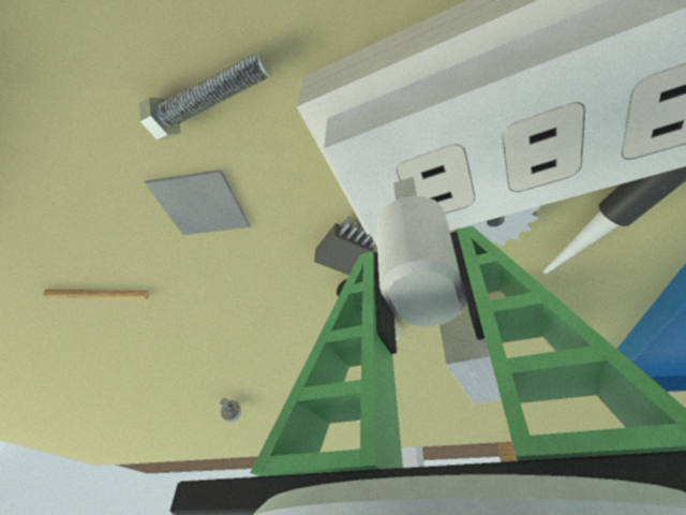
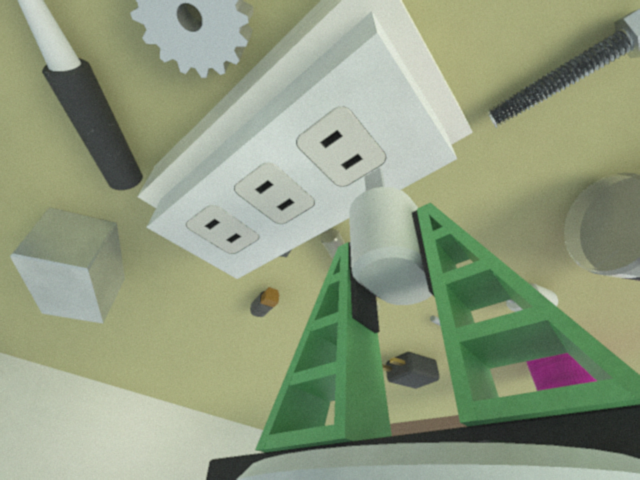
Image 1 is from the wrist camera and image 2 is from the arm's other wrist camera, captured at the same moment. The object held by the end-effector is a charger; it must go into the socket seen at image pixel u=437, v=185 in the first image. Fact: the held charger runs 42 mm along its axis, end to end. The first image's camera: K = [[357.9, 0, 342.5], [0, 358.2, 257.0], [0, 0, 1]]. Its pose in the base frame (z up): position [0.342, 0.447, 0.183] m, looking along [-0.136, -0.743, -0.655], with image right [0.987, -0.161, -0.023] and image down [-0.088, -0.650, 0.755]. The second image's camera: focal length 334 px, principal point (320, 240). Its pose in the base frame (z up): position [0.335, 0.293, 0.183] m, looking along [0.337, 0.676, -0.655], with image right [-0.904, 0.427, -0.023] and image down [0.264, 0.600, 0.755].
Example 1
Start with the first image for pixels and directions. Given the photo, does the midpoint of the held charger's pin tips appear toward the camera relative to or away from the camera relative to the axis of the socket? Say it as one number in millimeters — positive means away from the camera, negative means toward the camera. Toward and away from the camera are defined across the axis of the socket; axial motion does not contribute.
-10.8
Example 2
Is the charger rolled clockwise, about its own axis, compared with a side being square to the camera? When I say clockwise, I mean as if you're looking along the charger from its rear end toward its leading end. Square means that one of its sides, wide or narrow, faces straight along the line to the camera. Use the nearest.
no
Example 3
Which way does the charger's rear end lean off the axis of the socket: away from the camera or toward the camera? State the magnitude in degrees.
0 degrees
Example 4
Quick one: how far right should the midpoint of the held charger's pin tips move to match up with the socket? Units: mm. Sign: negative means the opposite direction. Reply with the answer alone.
9.9
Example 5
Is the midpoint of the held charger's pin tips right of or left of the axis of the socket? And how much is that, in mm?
left, 9.9 mm
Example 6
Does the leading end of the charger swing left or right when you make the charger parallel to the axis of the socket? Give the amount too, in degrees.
0 degrees
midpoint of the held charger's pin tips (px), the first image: (409, 195)
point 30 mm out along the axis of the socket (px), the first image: (451, 245)
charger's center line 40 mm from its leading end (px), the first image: (424, 296)
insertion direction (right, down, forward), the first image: [0.02, -0.75, 0.66]
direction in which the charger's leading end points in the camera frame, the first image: [0.02, -0.75, 0.66]
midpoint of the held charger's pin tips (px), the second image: (382, 184)
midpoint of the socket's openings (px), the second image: (341, 150)
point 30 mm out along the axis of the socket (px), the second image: (343, 206)
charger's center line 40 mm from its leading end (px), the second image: (397, 278)
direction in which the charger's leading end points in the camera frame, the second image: [0.02, -0.75, 0.66]
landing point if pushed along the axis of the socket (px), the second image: (378, 159)
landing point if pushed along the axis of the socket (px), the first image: (405, 168)
